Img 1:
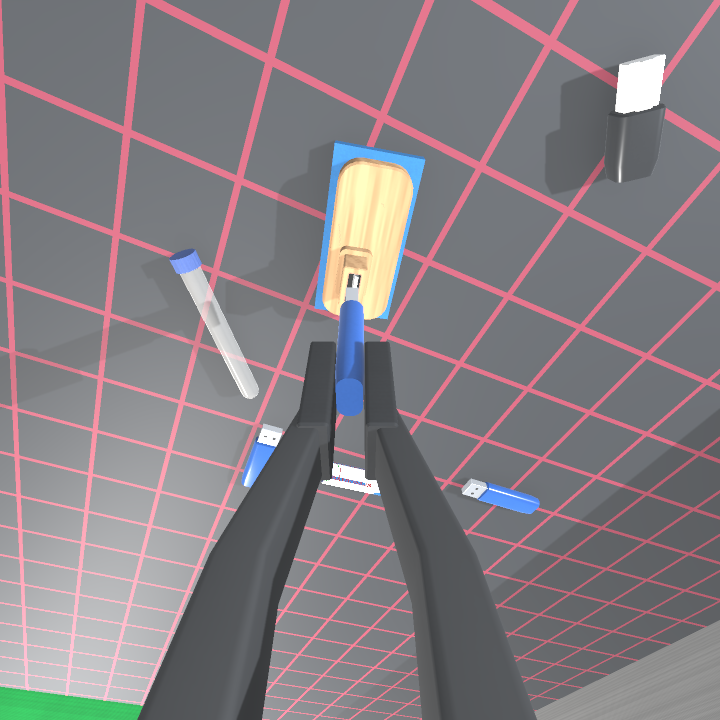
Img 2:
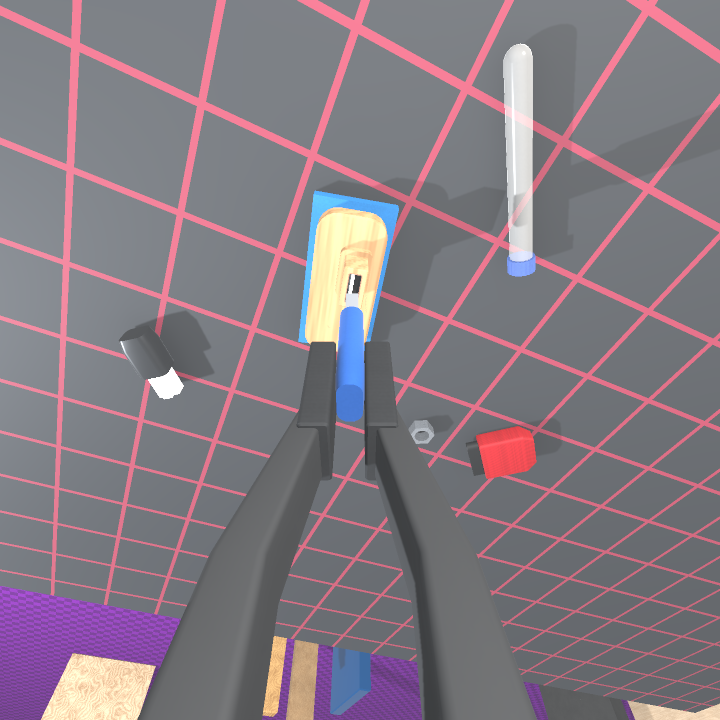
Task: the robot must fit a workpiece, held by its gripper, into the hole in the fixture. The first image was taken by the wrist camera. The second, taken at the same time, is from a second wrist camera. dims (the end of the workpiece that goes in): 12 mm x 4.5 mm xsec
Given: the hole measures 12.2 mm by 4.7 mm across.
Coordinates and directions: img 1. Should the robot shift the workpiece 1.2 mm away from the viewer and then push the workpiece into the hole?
Not yet. Turn the workpiece 10° clockwise, as seen from its rear end. Then make that move, and guide it straight in.
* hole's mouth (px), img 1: (352, 288)
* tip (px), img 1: (352, 301)
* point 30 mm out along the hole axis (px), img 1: (351, 328)
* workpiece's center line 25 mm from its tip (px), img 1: (351, 338)
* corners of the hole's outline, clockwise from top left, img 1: (349, 273), (361, 275), (356, 302), (344, 301)
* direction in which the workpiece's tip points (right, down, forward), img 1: [0.00, -0.59, 0.81]
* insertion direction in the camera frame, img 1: [0.00, -0.58, 0.81]
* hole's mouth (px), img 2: (353, 289)
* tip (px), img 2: (352, 308)
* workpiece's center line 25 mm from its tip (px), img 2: (351, 345)
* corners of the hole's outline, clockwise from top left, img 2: (349, 273), (361, 275), (356, 303), (345, 301)
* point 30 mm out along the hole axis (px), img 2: (352, 328)
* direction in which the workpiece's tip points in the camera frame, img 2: [0.00, -0.58, 0.82]
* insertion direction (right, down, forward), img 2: [0.00, -0.58, 0.81]
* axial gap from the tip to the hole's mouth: 13.4 mm
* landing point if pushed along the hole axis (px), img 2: (352, 291)
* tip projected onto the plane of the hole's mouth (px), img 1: (353, 285)
